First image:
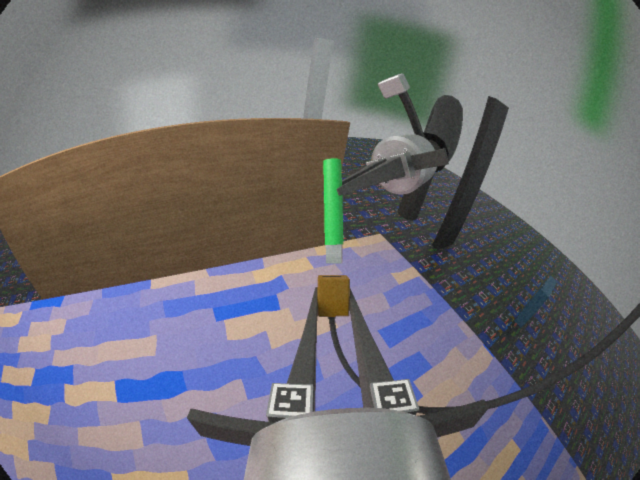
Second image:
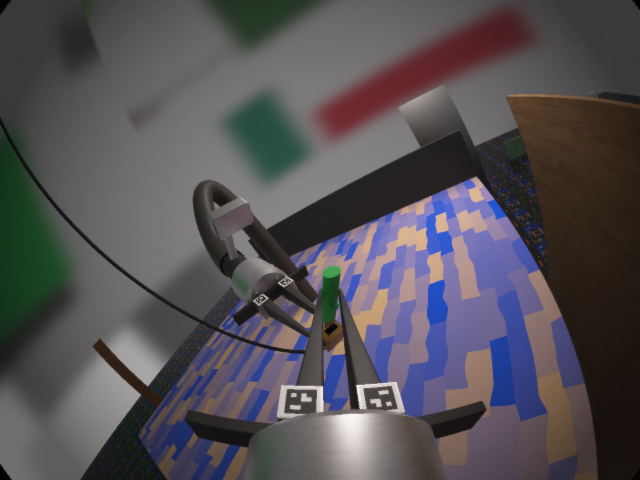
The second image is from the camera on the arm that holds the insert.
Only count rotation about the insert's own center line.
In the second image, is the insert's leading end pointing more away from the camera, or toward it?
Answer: Away
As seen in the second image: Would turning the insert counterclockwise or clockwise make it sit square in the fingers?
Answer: Clockwise
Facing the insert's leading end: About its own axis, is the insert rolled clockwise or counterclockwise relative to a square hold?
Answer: Clockwise
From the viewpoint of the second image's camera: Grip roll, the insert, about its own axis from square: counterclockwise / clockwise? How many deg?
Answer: Counterclockwise, 31°
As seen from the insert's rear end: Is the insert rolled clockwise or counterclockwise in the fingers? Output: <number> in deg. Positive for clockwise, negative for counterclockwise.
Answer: -31
